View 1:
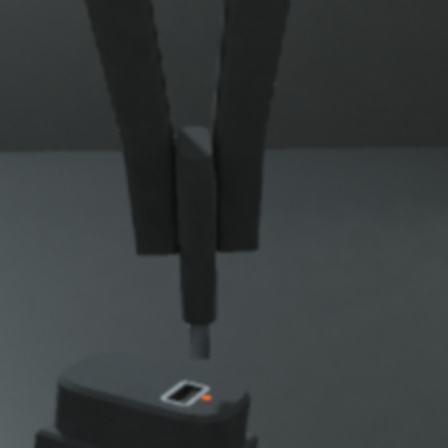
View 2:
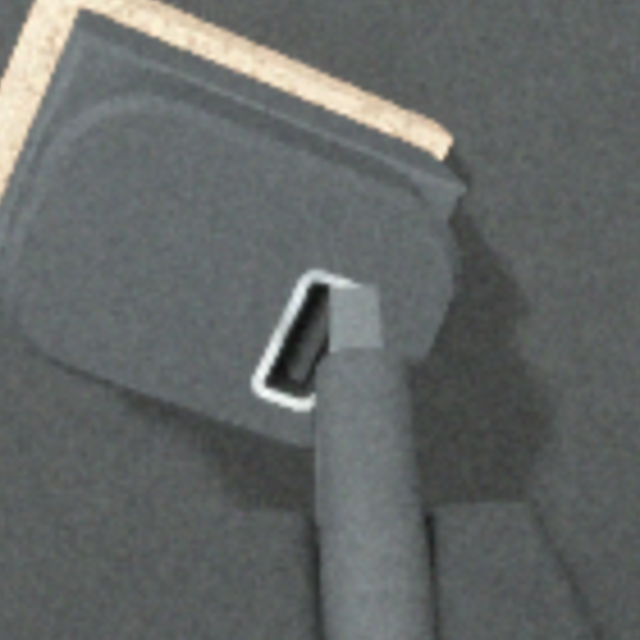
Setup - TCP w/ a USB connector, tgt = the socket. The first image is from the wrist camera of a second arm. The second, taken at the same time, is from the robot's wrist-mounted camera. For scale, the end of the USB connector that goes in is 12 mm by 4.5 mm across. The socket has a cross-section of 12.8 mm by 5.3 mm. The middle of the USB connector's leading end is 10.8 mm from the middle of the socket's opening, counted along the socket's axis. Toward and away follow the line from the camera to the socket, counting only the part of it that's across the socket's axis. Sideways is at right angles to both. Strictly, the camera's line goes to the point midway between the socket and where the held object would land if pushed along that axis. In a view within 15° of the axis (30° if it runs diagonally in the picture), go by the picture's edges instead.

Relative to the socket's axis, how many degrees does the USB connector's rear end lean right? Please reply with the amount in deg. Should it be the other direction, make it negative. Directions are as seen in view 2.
-14
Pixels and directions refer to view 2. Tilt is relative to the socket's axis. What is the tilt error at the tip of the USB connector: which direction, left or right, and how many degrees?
Right, 14°
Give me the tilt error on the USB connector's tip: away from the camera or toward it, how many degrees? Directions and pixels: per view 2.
Toward the camera, 13°
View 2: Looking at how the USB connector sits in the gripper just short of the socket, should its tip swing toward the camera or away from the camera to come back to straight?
Its tip should swing 13° away from the camera.
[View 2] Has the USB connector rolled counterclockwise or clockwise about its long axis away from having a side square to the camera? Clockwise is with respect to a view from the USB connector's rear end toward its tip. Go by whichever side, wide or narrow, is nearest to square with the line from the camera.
Clockwise
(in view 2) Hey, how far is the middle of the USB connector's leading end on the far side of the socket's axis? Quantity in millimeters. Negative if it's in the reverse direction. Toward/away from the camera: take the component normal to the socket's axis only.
-3.9
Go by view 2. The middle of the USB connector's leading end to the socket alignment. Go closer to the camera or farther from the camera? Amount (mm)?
Farther, 3.9 mm
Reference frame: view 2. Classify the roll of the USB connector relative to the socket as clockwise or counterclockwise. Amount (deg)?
Counterclockwise, 27°
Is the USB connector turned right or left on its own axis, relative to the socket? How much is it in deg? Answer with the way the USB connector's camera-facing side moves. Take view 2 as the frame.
Left, 27°
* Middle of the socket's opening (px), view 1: (185, 393)
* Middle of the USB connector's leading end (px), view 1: (199, 344)
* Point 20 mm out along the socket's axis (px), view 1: (194, 314)
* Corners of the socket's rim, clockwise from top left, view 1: (164, 399), (185, 383), (205, 388), (185, 404)
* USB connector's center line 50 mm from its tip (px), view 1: (195, 158)
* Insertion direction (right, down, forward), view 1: [-0.10, 0.95, 0.29]
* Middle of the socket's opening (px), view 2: (309, 341)
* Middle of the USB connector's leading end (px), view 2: (352, 334)
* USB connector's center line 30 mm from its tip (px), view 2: (370, 583)
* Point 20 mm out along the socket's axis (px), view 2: (346, 429)
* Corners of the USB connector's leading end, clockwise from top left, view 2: (329, 285), (378, 284), (374, 381), (328, 382)
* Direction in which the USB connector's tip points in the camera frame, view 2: [0.00, -0.50, 0.86]
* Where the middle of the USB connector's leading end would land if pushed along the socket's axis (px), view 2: (332, 293)
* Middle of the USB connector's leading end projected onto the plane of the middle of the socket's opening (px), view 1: (194, 386)
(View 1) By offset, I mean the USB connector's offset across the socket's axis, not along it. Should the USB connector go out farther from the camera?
No
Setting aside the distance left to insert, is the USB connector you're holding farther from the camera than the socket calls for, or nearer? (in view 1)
Farther
